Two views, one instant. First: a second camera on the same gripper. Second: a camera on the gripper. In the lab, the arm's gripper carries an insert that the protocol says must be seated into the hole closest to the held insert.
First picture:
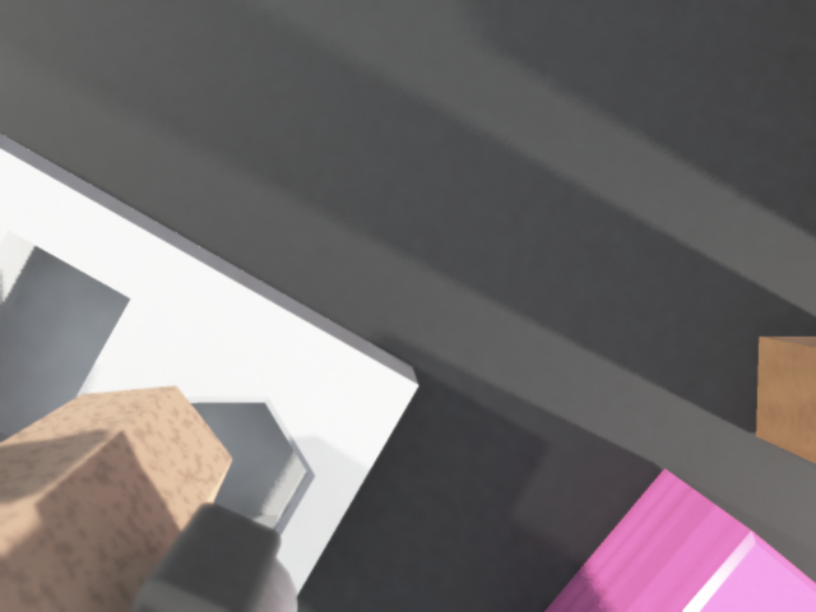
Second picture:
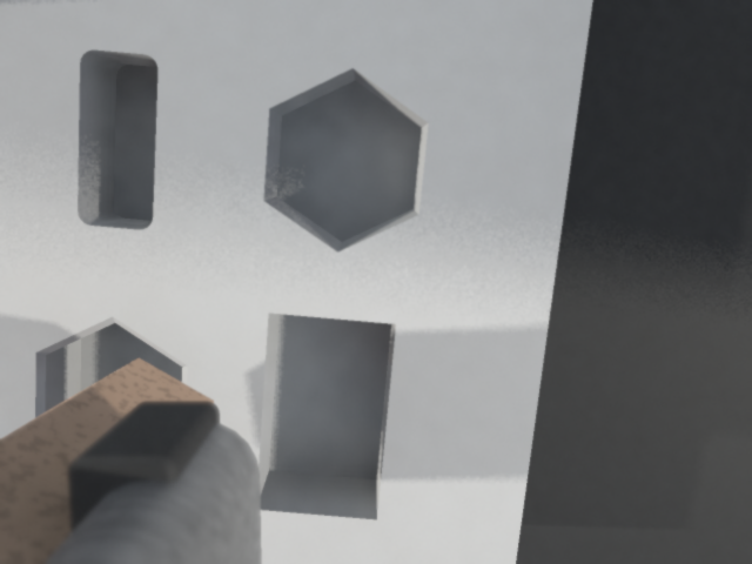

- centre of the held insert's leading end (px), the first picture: (140, 467)
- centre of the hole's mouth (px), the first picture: (221, 476)
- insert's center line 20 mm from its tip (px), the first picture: (71, 539)
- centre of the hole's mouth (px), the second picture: (110, 400)
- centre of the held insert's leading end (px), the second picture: (141, 441)
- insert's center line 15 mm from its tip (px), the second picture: (92, 488)
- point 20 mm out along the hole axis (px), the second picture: (47, 458)
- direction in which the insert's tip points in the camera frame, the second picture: [0.03, -0.11, 0.99]
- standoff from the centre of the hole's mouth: 12 mm
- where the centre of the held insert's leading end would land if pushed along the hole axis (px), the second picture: (168, 409)
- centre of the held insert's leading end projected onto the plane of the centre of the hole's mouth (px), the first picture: (168, 443)
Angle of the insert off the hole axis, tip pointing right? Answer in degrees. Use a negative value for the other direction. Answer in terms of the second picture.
1
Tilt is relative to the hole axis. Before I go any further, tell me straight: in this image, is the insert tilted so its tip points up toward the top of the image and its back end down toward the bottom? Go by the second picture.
No
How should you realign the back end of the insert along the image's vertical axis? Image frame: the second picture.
Tilt it down
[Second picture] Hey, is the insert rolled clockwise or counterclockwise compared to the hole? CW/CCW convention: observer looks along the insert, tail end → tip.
counterclockwise
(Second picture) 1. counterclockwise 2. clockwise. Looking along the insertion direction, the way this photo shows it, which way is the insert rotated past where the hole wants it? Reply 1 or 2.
1
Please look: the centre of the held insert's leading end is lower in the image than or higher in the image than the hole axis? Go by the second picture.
lower
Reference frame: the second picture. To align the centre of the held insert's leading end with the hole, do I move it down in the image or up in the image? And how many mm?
1 mm up
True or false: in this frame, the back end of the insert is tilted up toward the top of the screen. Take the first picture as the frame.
False
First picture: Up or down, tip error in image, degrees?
Up 4°
